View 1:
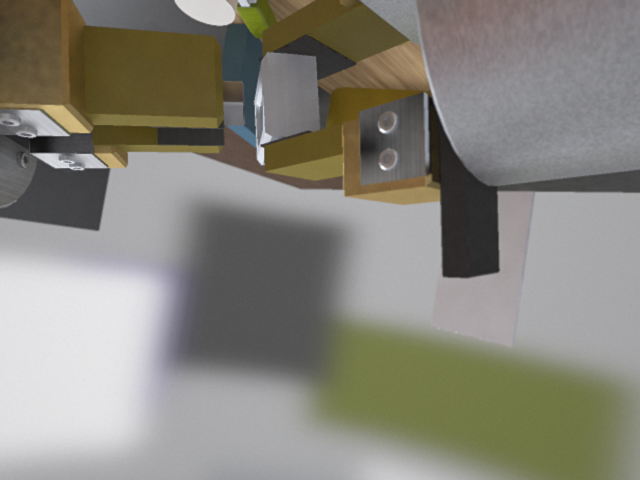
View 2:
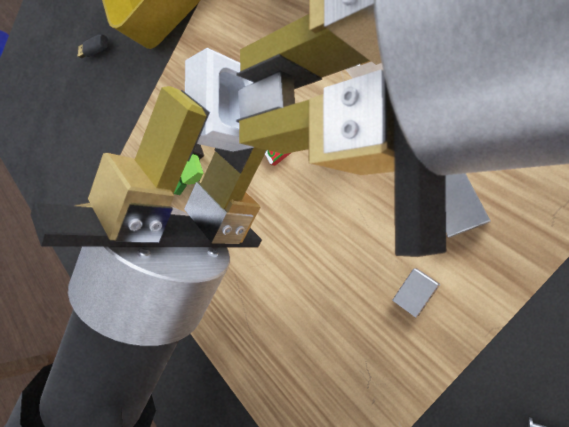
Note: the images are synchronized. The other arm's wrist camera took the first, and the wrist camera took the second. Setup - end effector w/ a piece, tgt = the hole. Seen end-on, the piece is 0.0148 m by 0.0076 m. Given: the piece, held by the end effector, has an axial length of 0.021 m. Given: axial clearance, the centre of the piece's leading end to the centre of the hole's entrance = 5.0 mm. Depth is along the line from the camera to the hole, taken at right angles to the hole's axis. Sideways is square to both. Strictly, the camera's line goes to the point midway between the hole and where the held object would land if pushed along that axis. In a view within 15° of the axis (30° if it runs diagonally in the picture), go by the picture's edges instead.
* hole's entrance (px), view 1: [259, 116]
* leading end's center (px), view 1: [244, 104]
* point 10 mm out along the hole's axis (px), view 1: [227, 115]
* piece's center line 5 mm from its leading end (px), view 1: [227, 104]
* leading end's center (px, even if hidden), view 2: [246, 110]
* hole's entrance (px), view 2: [234, 99]
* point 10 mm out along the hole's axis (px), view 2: [252, 93]
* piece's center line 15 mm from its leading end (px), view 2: [274, 99]
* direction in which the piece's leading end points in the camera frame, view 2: [-0.74, 0.06, 0.67]
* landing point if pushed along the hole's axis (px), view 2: [237, 113]
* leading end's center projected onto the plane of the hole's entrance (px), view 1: [260, 105]

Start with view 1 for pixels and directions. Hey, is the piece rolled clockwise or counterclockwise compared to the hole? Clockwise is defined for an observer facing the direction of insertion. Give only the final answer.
counterclockwise

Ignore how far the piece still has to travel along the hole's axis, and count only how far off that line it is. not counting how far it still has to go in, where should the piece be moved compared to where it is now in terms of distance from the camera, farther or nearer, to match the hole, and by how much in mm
farther, 4.0 mm

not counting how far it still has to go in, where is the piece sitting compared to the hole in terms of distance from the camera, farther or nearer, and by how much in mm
nearer, 4.0 mm

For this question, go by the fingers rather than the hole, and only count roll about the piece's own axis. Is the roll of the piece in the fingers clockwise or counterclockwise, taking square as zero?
counterclockwise

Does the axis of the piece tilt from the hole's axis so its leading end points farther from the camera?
no

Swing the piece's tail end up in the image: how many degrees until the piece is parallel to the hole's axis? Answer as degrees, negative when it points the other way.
1

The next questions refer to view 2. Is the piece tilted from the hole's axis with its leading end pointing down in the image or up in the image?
down

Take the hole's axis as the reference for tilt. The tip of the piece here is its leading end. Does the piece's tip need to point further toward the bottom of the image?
No
